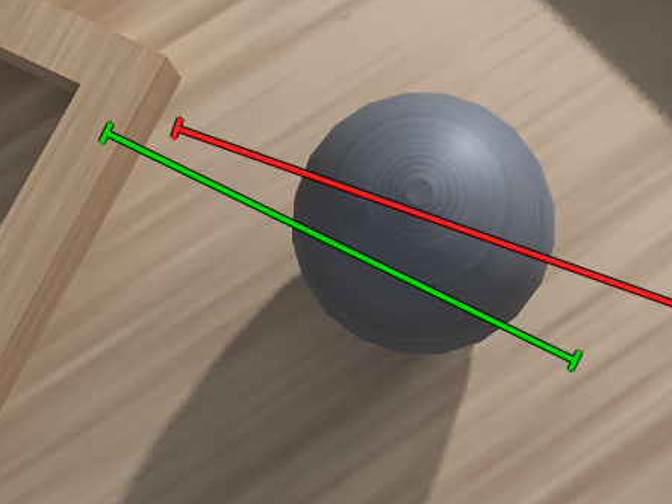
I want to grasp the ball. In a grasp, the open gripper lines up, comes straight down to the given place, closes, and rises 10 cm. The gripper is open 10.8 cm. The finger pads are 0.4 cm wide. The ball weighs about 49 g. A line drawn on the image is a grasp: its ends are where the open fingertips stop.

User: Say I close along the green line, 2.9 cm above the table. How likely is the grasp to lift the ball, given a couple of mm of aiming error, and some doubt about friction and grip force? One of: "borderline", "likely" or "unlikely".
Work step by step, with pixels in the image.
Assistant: Open fingertips: (106, 132) and (574, 360)
Way in: clear.
The fingers overlap it by 2.3 cm from their tips.
Width at the pads: 5.2 cm
Once gripped, the pads press on it about 10° from head-on.
Weight: about 49 g
Center of mass: (423, 223), 1.2 cm horizontally from the middle of where it's gripped
The pads can hold that.
Answer: likely
